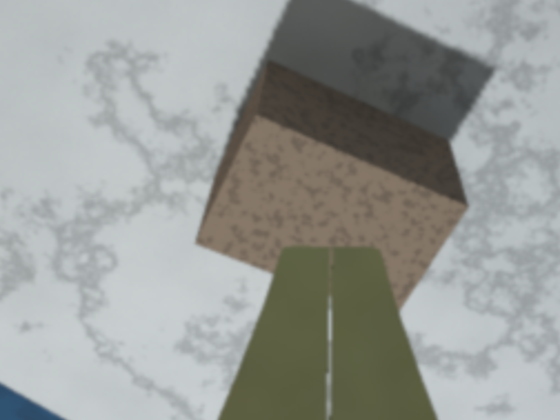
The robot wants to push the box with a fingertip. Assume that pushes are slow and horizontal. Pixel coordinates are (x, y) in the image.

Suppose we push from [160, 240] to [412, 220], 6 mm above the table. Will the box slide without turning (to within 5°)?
No
